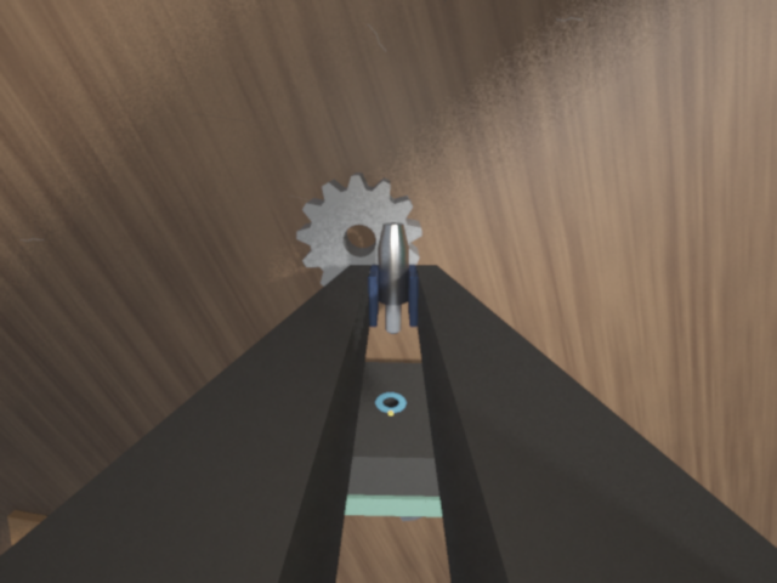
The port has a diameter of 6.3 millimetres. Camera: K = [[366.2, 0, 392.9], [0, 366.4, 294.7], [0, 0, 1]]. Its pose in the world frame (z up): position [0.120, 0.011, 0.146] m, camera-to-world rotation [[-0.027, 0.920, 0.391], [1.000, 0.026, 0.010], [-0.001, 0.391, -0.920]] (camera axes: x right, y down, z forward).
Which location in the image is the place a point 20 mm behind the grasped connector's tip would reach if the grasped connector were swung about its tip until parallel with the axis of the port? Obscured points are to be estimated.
[395, 274]
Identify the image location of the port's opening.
[390, 402]
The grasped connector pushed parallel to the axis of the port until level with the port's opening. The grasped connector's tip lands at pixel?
[391, 408]
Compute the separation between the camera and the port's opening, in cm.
14.2 cm
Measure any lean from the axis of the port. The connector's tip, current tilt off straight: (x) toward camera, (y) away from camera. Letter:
x
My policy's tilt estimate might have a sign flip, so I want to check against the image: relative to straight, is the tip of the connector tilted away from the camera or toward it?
The tip is tilted toward the camera.
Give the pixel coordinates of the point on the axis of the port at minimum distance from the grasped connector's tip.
[393, 327]
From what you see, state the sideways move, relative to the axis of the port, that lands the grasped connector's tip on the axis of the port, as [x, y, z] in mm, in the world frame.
[0.0, -0.1, -3.1]
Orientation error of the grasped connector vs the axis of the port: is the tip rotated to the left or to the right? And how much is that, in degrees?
2° right
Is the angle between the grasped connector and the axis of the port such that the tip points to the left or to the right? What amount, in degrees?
2° right
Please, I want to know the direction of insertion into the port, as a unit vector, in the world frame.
[1.00, 0.00, 0.00]
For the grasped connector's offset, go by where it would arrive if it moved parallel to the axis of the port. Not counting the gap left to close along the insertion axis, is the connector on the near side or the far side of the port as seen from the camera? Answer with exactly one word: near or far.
near
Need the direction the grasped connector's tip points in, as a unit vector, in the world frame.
[1.00, 0.03, 0.07]
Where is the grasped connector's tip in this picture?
[393, 331]
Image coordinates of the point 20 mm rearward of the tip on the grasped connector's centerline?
[393, 273]
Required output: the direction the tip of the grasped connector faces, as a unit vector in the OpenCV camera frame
[0.00, 0.95, 0.33]
